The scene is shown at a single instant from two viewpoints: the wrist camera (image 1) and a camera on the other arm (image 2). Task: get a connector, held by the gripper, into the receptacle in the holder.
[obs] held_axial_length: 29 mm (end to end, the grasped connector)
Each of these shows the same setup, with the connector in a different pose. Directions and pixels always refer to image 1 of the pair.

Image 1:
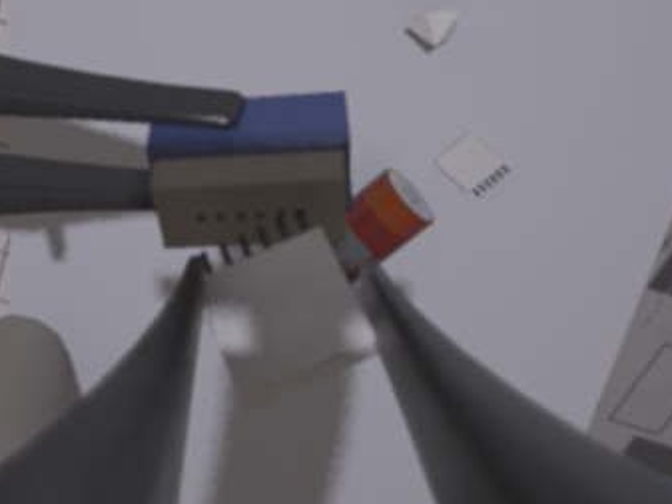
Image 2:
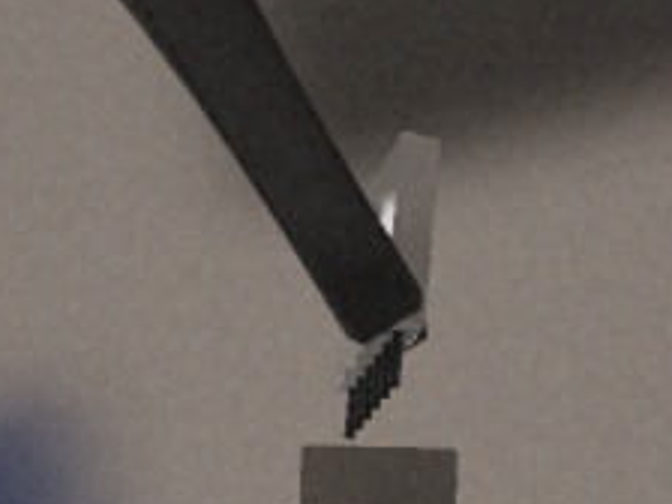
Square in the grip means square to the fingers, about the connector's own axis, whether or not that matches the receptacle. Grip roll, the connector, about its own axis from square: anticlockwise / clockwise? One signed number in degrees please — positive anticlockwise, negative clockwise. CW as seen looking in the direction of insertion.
18
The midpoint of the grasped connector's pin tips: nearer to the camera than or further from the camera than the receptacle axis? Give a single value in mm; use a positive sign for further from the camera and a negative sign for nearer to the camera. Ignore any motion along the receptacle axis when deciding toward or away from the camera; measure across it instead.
-0.2

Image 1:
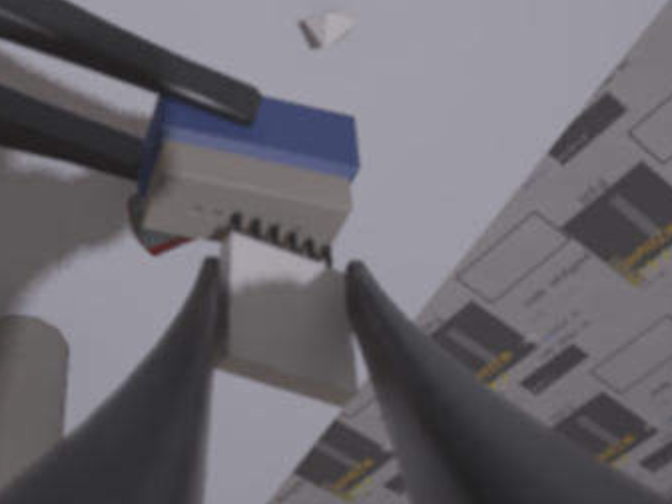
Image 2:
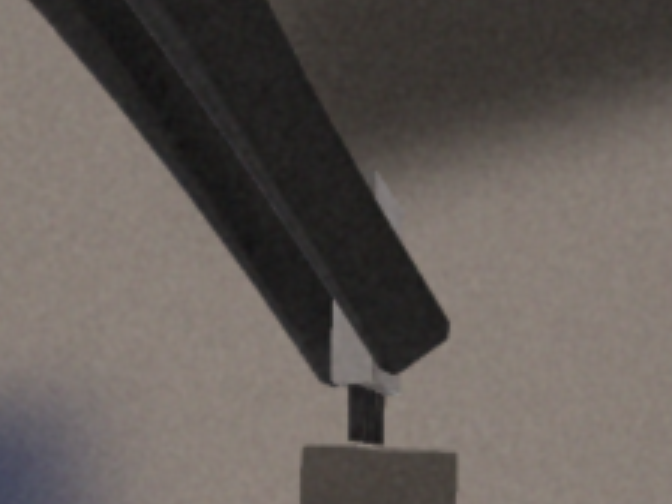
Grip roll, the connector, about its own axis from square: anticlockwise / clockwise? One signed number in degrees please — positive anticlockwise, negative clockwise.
-27
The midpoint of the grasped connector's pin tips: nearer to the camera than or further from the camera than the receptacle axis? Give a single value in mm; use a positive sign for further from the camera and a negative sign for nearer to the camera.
1.9

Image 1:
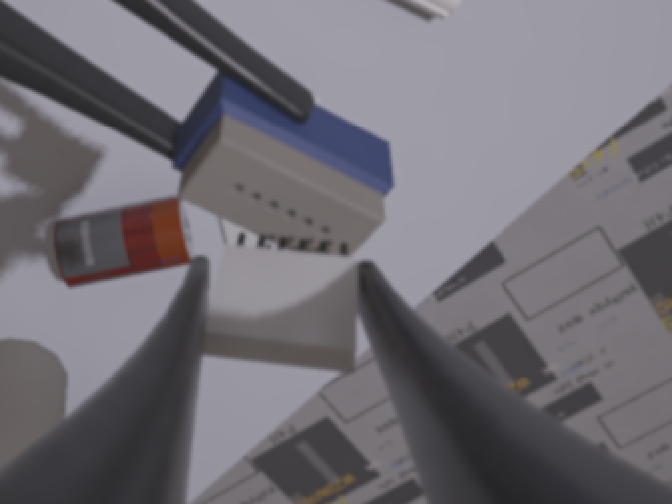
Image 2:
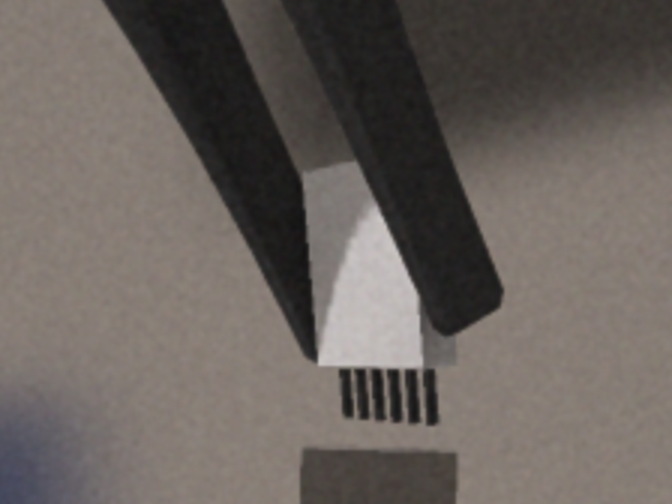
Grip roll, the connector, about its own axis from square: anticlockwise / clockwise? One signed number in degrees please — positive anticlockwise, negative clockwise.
-1
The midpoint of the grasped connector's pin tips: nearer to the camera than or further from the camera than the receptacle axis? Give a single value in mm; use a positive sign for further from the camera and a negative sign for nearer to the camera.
3.8

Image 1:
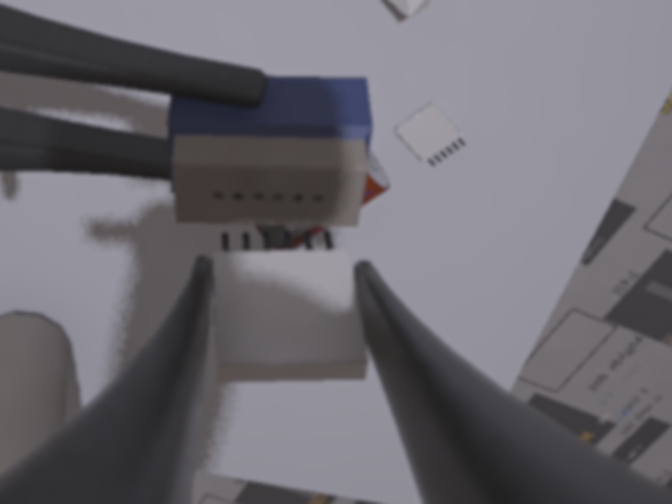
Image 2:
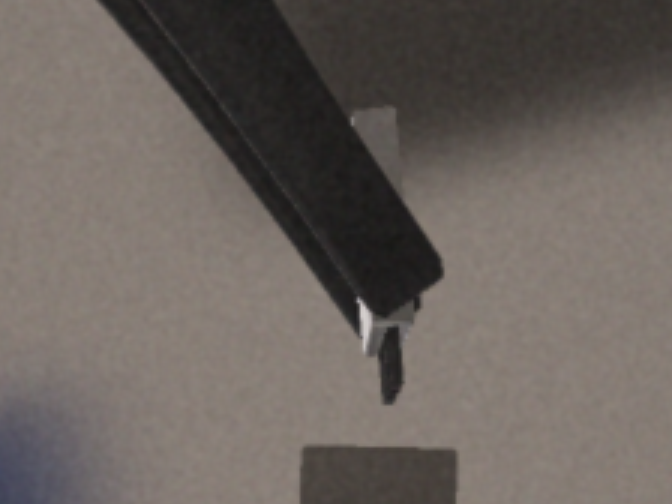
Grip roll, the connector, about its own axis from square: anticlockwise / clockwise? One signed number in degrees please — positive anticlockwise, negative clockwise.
0
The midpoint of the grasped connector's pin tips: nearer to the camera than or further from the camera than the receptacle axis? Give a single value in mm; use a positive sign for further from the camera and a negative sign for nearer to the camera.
2.5

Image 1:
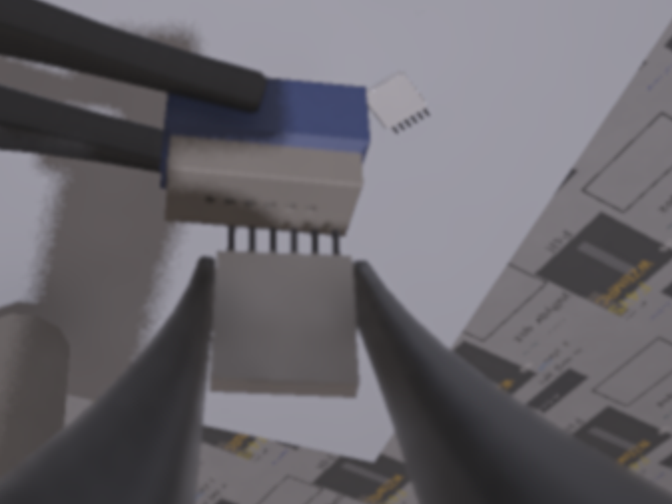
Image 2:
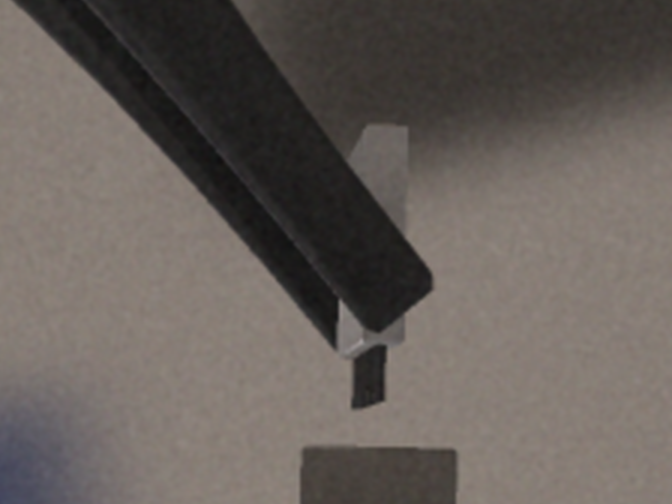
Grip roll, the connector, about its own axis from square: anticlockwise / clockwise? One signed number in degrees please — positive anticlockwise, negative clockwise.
0
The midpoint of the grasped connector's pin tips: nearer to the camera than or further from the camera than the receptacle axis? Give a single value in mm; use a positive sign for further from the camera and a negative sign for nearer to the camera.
0.2

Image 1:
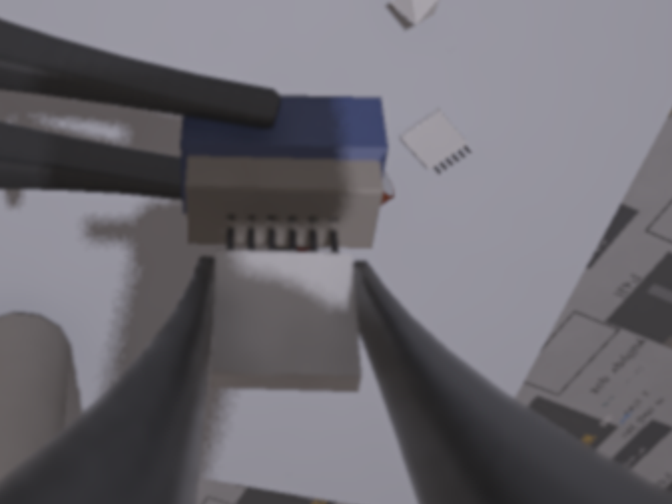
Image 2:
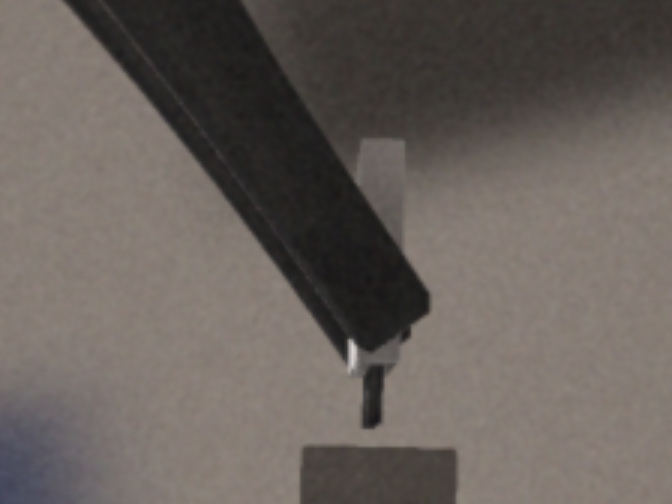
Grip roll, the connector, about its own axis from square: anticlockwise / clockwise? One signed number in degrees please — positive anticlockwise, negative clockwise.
0
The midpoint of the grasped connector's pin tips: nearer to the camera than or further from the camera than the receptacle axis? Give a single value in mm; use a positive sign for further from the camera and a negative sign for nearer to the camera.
0.0
